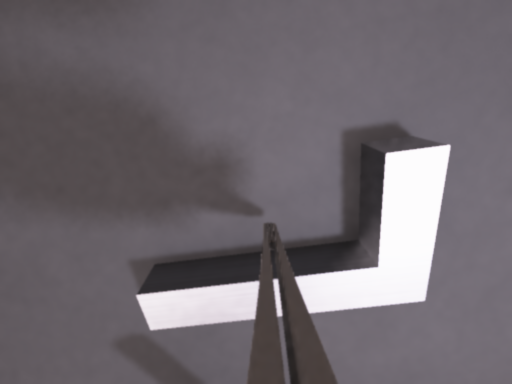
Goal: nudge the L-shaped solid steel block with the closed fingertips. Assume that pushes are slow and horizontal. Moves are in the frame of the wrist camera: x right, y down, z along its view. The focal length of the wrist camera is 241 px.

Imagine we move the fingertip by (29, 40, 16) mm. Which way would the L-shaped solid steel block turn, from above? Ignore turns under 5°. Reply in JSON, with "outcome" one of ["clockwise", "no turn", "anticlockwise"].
{"outcome": "anticlockwise"}

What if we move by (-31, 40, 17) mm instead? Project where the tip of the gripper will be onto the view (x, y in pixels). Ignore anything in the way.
(220, 282)

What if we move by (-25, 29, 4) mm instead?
(227, 271)
